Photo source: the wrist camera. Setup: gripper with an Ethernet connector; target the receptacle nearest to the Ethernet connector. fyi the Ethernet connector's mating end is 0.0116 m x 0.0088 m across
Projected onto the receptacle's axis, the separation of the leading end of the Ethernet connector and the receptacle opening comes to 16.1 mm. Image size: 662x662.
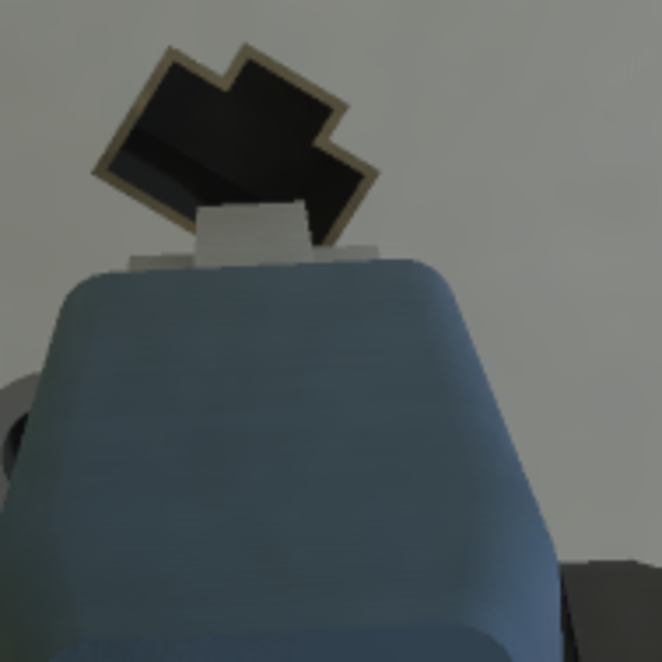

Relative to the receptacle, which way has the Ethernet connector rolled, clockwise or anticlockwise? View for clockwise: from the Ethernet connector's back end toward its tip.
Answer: Anticlockwise

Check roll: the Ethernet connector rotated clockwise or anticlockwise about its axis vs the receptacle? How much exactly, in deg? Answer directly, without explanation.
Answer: 34° anticlockwise
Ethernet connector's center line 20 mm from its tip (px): [262, 440]

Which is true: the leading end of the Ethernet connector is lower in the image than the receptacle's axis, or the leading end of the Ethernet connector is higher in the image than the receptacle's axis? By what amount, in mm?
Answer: 3.4 mm lower
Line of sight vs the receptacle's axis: 13°
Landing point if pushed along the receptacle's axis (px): [254, 235]

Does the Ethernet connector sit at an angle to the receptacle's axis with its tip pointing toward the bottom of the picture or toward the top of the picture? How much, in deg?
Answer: 2° down
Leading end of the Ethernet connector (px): [256, 317]
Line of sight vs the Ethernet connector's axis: 14°
